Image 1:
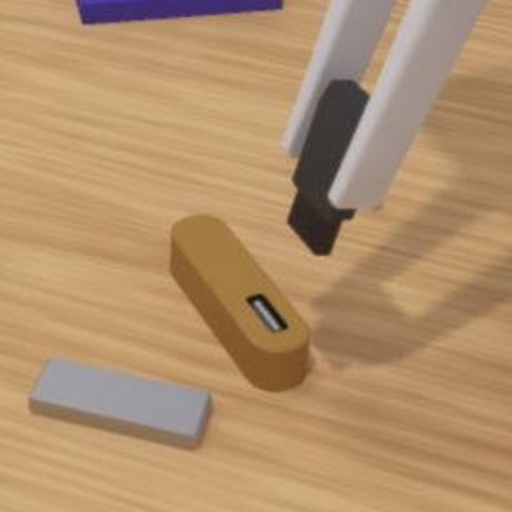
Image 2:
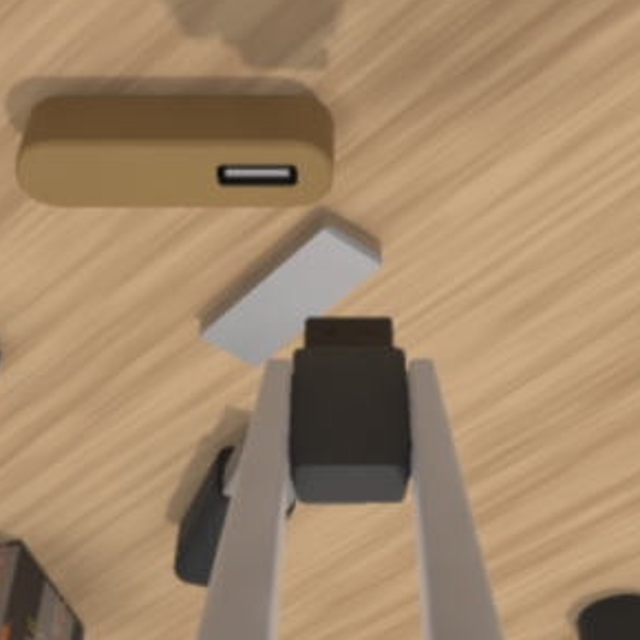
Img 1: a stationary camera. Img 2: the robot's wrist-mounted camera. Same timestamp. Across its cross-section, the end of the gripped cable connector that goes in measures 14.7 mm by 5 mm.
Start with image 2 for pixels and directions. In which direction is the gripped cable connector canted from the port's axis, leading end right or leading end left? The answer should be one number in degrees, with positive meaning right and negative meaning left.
0
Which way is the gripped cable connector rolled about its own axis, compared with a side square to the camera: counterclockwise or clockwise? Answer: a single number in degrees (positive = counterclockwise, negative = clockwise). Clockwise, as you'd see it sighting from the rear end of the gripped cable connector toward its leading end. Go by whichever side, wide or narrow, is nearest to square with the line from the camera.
-1
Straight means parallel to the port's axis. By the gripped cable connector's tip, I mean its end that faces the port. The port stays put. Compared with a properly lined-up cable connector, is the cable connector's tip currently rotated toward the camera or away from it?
The tip is rotated 14° away from the camera.
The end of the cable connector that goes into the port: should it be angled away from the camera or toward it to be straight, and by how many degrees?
Toward the camera, 14°
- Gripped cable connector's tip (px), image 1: [308, 238]
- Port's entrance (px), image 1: [267, 312]
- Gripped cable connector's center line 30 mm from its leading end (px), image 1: [345, 131]
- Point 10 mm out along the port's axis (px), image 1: [269, 283]
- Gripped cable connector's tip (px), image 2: [348, 328]
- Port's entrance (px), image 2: [257, 175]
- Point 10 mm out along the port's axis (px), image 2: [254, 211]
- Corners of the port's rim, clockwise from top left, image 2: [215, 164], [297, 164], [298, 186], [217, 186]
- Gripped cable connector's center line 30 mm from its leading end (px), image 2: [350, 441]
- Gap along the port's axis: 38 mm
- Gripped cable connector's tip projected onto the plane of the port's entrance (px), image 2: [348, 178]
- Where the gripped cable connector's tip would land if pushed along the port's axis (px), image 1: [296, 355]
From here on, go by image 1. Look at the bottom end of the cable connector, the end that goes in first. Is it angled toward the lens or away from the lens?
toward
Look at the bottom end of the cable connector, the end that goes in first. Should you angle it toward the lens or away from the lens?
away
